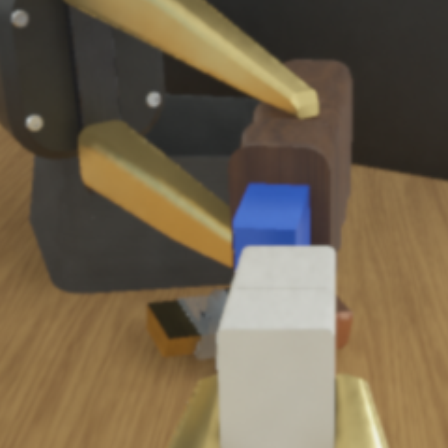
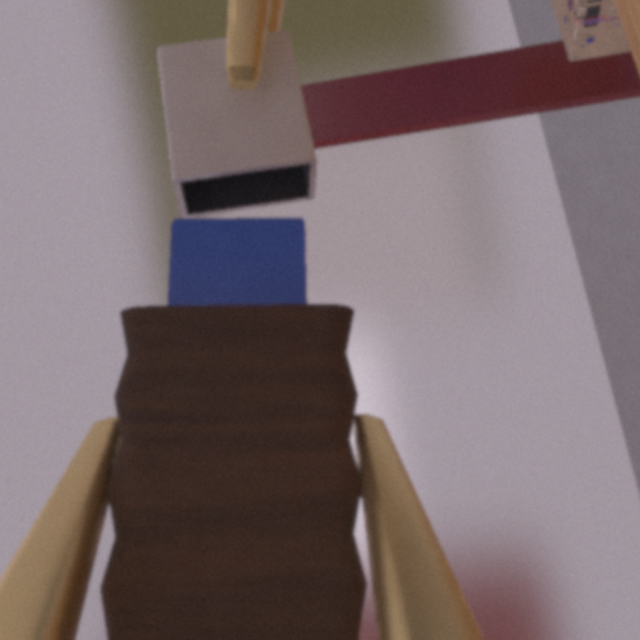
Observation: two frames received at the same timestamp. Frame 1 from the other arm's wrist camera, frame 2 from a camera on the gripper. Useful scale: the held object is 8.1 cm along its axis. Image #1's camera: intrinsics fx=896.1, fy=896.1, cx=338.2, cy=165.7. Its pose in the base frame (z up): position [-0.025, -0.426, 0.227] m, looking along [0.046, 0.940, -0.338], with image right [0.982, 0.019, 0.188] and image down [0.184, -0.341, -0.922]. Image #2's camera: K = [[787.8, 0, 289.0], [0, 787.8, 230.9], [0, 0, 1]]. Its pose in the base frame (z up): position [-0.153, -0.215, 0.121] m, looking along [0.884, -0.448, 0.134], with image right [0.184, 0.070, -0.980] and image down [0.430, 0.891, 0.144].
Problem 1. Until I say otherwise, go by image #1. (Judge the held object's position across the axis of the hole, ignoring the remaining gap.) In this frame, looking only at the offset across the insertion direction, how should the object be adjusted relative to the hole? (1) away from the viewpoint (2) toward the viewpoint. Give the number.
1
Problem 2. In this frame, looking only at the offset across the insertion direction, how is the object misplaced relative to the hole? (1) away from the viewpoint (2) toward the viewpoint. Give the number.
2
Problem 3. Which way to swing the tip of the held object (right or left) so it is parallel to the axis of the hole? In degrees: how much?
right, 3.4°
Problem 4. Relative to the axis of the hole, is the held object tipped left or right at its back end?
right
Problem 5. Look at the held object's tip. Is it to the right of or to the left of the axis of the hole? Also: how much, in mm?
left, 5.1 mm
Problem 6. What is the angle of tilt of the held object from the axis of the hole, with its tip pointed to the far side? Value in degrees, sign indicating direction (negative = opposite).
9.7
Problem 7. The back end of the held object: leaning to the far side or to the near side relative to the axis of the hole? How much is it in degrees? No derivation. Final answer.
near side, 9.7°
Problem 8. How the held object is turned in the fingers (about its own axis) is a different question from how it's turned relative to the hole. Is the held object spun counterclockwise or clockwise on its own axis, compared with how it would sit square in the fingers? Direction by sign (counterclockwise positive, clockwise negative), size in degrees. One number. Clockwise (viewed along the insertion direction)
0.0
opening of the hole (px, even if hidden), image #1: [289, 323]
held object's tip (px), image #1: [266, 284]
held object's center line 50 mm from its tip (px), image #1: [301, 173]
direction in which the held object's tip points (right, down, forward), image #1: [-0.09, 0.39, -0.92]
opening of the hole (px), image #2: [247, 189]
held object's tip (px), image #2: [240, 229]
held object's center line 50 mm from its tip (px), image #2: [236, 518]
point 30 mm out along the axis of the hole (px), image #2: [271, 332]
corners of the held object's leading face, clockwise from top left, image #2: [174, 218], [301, 217], [301, 240], [182, 242]
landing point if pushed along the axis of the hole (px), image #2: [232, 179]
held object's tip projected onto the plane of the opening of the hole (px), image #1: [261, 308]
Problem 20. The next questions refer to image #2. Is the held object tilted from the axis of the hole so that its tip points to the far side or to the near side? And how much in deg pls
near side, 4.8°
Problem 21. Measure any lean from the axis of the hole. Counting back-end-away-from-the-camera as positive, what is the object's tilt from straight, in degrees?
4.8 degrees
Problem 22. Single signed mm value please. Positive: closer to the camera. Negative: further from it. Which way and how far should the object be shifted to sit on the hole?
-4.8
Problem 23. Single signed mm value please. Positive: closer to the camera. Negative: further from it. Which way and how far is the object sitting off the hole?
4.8
